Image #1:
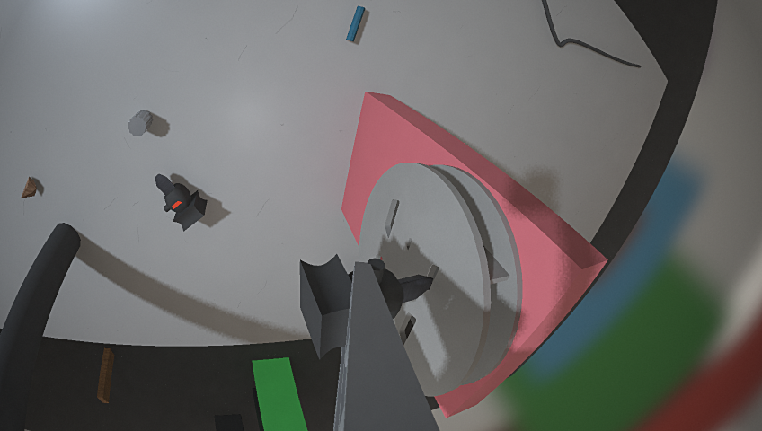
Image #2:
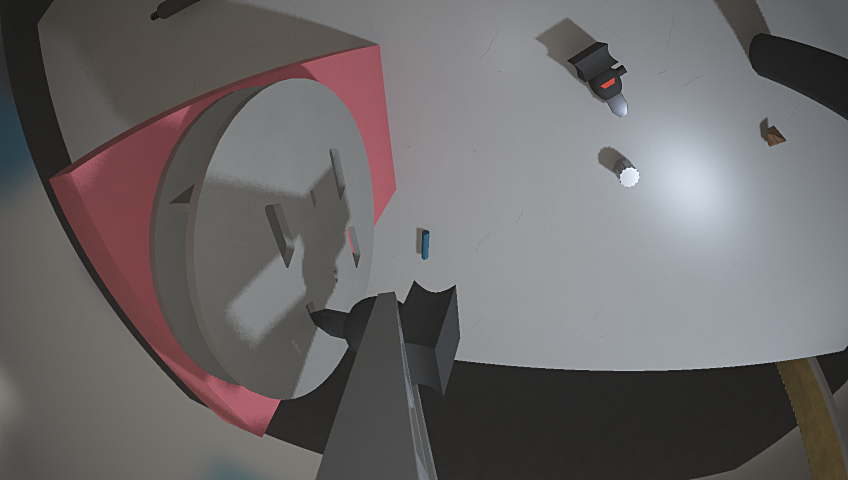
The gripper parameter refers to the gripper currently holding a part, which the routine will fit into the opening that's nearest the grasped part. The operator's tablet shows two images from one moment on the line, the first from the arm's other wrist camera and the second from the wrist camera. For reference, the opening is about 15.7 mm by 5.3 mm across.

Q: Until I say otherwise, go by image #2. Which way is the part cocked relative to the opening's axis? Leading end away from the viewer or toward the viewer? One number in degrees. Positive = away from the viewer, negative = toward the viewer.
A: 5
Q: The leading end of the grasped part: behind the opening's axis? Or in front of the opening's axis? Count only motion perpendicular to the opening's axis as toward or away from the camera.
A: In front
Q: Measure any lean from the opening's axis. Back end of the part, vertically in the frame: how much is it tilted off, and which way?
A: 2°, down
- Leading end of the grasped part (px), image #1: (430, 282)
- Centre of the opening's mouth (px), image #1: (430, 276)
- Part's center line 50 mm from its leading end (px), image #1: (331, 306)
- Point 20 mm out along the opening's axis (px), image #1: (394, 281)
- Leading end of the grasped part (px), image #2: (313, 317)
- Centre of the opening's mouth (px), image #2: (313, 314)
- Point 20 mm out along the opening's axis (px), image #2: (355, 321)
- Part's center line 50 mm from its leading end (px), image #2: (424, 338)
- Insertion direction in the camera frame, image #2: [-0.98, -0.06, 0.21]
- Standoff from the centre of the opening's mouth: 1.4 mm
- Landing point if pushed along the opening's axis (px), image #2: (310, 317)
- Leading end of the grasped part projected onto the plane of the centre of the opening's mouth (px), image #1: (432, 281)
